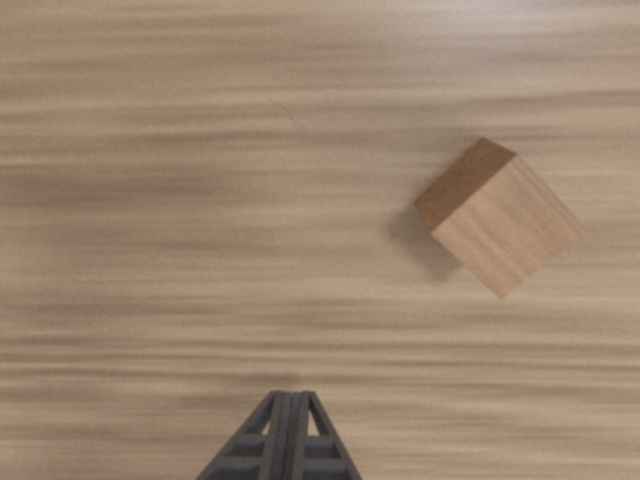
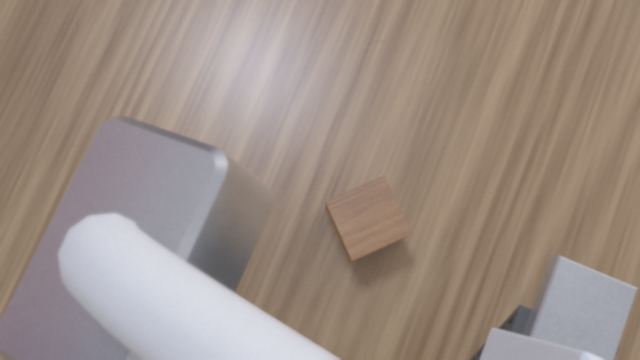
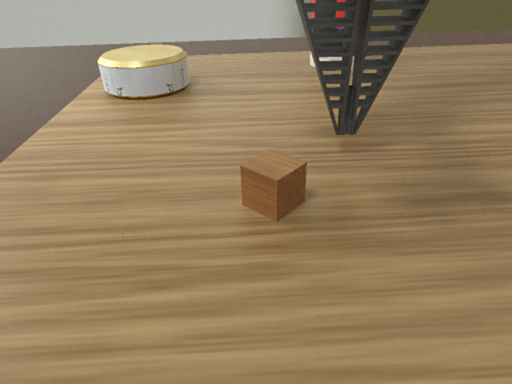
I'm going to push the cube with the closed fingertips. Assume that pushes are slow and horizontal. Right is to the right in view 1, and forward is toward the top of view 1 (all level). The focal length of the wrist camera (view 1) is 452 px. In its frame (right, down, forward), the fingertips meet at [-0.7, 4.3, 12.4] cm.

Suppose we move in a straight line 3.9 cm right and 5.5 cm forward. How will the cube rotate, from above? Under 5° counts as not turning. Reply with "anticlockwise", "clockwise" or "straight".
clockwise
